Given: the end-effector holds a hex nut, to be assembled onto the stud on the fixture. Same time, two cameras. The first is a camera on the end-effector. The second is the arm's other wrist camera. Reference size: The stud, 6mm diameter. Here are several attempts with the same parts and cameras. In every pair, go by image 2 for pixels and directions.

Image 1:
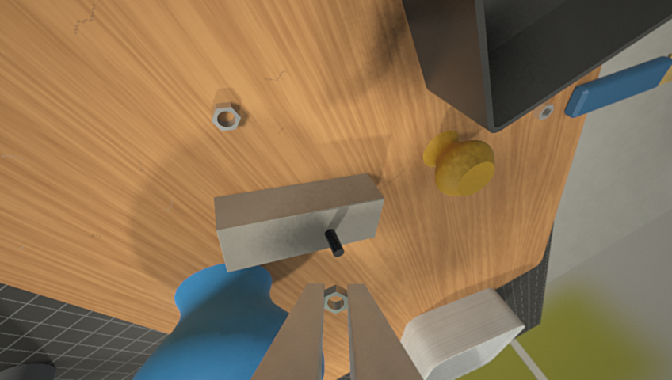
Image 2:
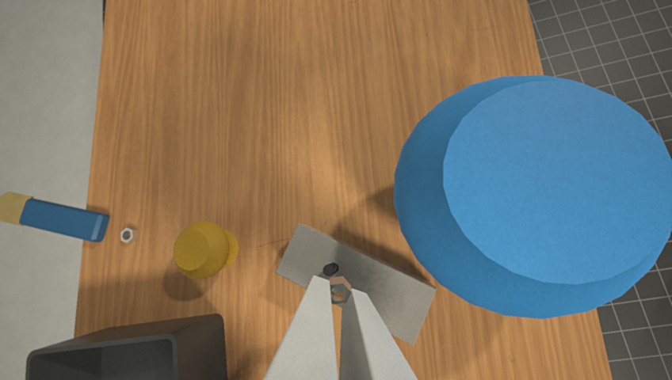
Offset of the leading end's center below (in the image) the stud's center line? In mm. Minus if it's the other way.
4.5
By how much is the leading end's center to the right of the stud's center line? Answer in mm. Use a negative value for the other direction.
8.3
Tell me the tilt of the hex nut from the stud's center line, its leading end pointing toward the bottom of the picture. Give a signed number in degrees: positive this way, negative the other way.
-29

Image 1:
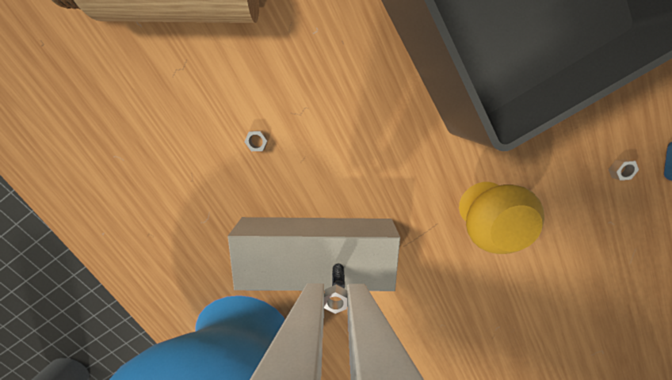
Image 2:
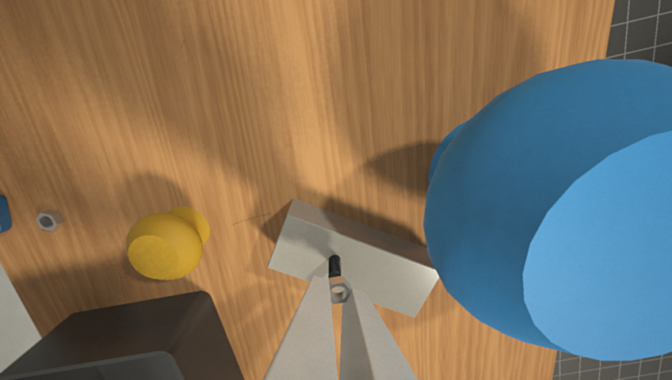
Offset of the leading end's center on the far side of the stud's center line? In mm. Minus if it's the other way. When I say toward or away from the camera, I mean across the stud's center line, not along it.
0.5
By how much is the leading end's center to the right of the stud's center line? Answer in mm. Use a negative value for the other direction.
1.1
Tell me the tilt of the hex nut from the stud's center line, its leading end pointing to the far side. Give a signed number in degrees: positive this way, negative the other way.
1
